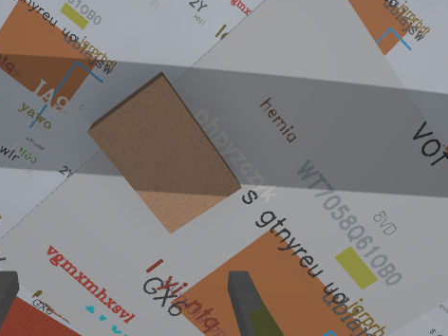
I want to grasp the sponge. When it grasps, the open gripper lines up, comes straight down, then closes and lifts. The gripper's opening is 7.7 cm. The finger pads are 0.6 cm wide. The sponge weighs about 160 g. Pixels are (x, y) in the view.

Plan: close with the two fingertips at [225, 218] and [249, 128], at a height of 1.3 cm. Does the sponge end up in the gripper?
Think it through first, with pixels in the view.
Way in: clear.
The fingers overlap it by 1.6 cm from their tips.
They meet a corner or a slope.
That's too steep for friction to hold.
Answer: No
